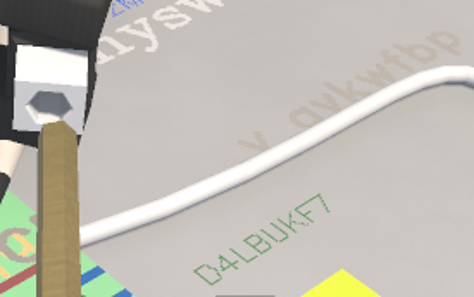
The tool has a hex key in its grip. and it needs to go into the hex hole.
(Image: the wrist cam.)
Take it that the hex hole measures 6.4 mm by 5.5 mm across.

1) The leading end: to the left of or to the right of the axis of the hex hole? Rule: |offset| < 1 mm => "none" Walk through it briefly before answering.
Leading end at [57, 134], hex hole at [49, 108]
Gap along the axis ≈ 6.1 mm
Pushed straight in, it lands at [58, 105]
Its miss has a component of 8.7 px right
Scale that way ≈ 6.85 px/mm
Offset = 8.7 / 6.85 = 1.3 mm
So: Right
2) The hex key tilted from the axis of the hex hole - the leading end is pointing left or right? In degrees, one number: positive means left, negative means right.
+1
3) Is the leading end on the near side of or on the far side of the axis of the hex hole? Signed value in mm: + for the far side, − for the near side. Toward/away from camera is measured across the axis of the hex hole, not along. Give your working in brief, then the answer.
Leading end at [57, 134], hex hole at [49, 108]
Gap along the axis ≈ 6.1 mm
Pushed straight in, it lands at [58, 105]
Its miss has a component of 3.2 px to the near side
Scale that way ≈ 5.23 px/mm
Offset = 3.2 / 5.23 = 0.6 mm
So: -0.6
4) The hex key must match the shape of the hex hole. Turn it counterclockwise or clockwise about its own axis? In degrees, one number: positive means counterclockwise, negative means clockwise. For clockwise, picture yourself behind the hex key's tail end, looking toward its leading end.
-17
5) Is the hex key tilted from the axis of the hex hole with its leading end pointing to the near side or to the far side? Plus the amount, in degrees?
6° to the far side
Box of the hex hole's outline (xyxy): [28, 93, 69, 123]
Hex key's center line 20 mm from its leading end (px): [58, 228]
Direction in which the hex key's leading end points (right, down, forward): [-0.06, -0.74, 0.67]
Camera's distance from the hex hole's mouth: 16.7 cm
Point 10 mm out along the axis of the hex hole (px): [47, 156]
